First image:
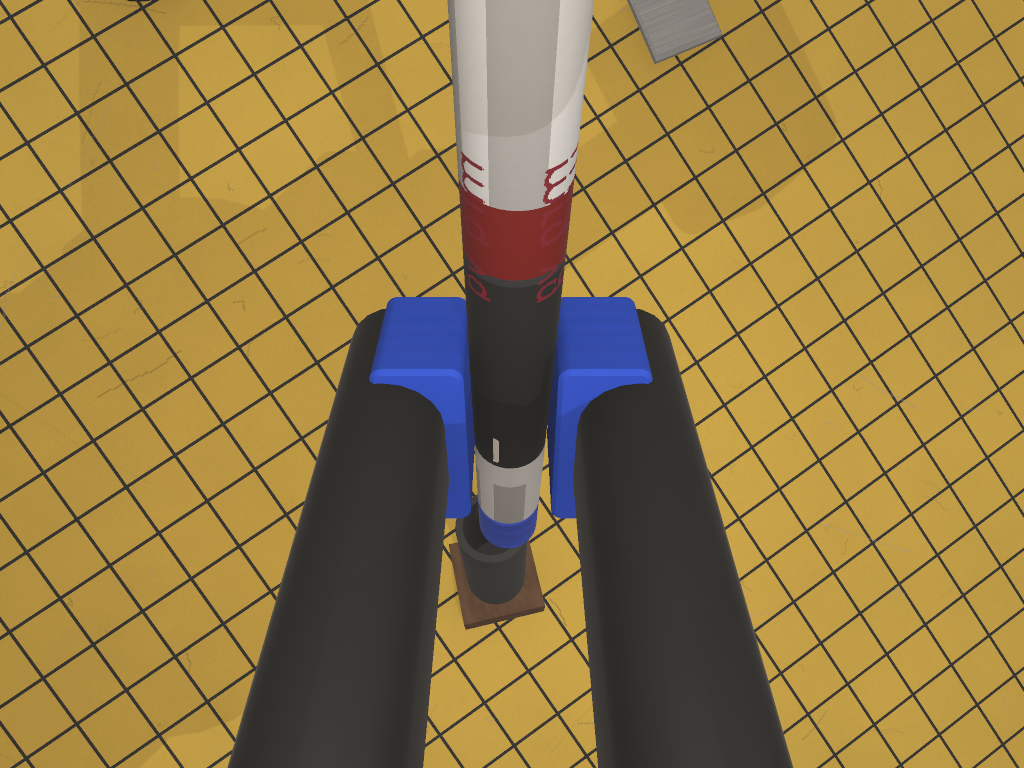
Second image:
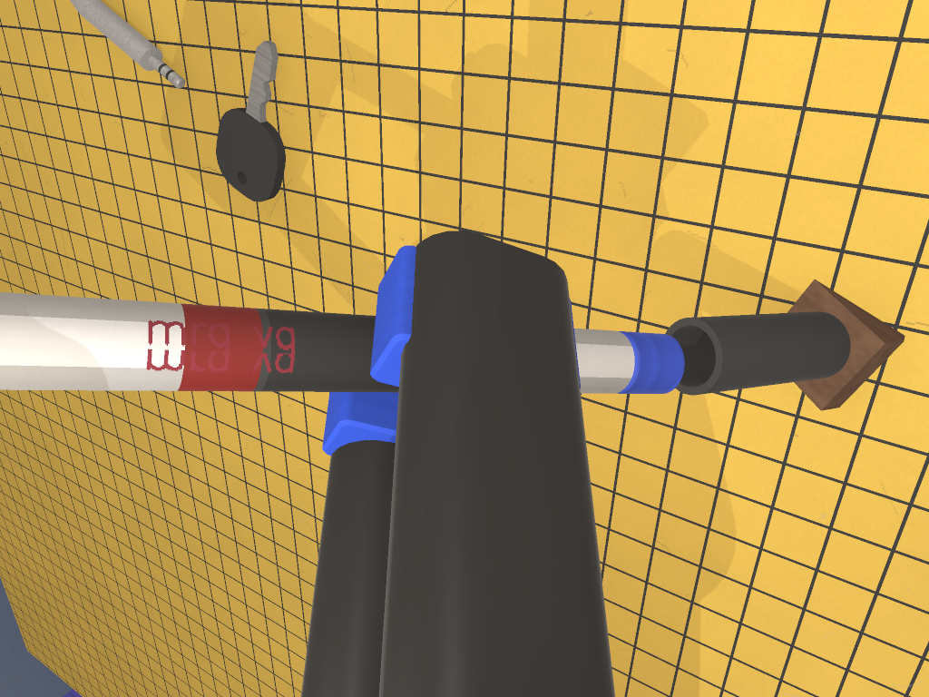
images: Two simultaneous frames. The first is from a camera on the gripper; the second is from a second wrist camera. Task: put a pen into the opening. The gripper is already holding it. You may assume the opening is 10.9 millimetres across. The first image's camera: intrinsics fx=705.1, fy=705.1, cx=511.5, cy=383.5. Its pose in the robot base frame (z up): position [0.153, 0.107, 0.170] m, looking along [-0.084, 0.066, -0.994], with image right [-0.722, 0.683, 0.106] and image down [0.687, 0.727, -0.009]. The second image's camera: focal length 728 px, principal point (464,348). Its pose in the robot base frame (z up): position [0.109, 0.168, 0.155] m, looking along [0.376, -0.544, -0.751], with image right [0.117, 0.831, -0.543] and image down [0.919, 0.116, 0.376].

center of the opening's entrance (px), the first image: (491,526)
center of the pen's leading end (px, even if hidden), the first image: (507,523)
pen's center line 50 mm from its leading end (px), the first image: (512,349)
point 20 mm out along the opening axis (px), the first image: (488,489)
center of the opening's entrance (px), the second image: (690,356)
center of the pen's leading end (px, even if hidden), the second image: (666,364)
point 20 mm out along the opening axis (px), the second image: (606,363)
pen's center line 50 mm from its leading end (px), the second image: (384,354)
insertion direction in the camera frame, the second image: [0.84, -0.05, 0.54]
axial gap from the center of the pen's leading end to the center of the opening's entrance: 10.6 mm
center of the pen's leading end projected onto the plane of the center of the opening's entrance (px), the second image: (709,359)
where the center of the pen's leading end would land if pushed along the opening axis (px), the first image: (508,540)
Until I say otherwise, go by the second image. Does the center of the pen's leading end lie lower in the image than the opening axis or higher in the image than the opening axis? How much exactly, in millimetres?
lower, 0.9 mm
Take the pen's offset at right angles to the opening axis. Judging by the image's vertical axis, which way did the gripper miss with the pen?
Down
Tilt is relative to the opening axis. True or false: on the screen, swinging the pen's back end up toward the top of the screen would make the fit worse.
True
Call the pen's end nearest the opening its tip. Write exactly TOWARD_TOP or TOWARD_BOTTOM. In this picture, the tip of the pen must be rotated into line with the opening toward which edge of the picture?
TOWARD_TOP
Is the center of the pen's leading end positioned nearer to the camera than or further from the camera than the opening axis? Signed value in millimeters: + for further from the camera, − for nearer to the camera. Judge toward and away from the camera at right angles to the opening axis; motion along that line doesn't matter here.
-4.0
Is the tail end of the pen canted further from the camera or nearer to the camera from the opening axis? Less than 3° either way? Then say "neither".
neither
